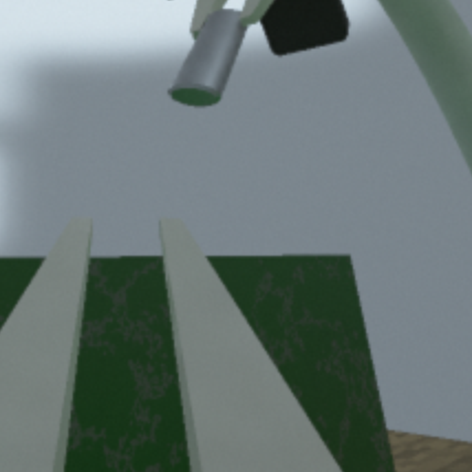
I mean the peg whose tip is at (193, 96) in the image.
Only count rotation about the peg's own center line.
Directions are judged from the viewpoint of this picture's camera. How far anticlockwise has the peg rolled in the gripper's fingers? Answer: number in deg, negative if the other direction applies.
-19.2

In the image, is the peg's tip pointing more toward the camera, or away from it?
toward

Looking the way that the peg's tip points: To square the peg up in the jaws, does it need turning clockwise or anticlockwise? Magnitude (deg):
clockwise, 19.2°
